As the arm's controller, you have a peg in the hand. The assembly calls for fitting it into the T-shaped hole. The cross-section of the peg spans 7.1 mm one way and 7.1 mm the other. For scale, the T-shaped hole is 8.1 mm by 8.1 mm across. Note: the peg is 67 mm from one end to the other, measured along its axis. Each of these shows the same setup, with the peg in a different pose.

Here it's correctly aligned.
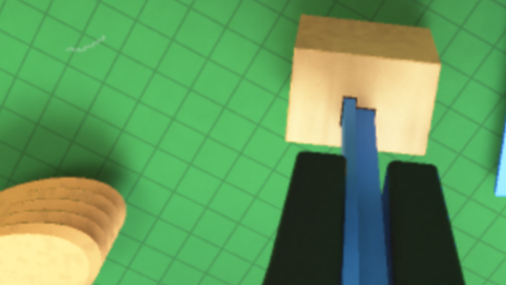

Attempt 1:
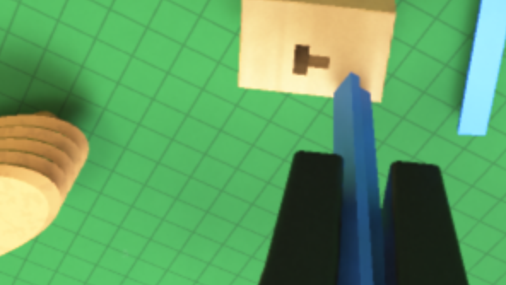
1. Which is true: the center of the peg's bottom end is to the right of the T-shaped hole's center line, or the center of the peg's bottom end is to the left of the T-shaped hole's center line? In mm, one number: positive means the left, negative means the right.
-10.1
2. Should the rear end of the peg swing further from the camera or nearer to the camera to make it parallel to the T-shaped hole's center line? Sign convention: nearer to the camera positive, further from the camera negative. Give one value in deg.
2
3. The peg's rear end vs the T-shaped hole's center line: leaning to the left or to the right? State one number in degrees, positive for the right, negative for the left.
3
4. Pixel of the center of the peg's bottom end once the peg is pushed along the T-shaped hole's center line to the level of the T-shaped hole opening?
(354, 85)

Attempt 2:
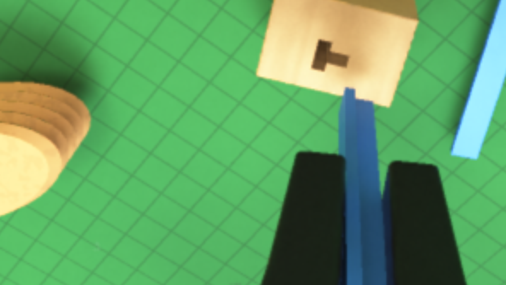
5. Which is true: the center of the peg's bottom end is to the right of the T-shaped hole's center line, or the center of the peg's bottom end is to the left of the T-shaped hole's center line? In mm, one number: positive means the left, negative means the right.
-6.4
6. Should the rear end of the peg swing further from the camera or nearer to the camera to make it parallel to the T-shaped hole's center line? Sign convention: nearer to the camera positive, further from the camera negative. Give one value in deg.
1
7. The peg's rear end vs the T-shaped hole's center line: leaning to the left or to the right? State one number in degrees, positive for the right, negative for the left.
2
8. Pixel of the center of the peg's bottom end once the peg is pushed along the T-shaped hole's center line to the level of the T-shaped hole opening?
(357, 86)
